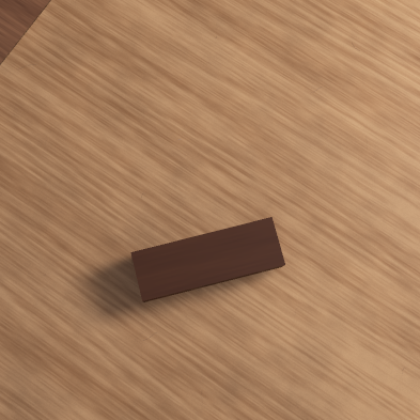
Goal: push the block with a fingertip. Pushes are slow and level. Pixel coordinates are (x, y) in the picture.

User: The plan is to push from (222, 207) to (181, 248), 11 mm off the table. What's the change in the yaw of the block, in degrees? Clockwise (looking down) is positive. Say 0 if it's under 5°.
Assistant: -12
